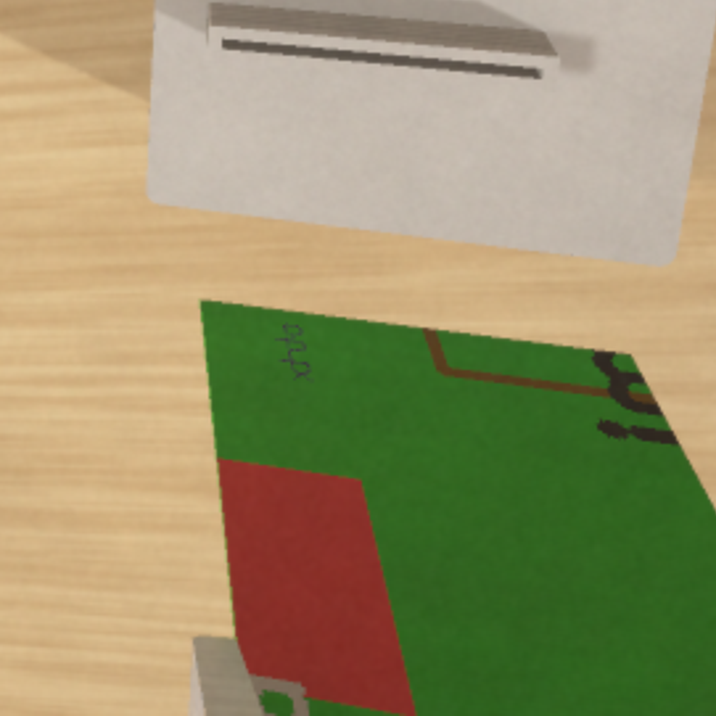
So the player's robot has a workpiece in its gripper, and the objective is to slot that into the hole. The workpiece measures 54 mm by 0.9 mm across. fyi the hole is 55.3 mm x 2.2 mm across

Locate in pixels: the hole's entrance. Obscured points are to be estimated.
(377, 58)

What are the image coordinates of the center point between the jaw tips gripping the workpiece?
(527, 691)

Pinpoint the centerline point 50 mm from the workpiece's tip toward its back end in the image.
(517, 665)

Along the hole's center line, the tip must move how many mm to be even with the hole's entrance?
74.6 mm

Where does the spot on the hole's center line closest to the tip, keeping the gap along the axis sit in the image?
(454, 321)

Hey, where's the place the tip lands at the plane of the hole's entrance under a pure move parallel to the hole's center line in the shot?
(344, 64)

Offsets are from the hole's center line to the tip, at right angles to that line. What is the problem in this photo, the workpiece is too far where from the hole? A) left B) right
A

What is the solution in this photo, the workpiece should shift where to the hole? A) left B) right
B

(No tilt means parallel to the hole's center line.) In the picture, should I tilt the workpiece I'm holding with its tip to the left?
No

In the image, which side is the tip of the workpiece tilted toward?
Left

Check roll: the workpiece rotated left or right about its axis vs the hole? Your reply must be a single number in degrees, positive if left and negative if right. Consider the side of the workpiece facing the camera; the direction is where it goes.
-1

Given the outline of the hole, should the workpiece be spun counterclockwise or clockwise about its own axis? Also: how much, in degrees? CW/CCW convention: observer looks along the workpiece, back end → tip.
counterclockwise, 1 degree

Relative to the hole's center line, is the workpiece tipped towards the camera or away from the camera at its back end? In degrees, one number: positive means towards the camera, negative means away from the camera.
-1

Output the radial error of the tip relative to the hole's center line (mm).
5.9 mm
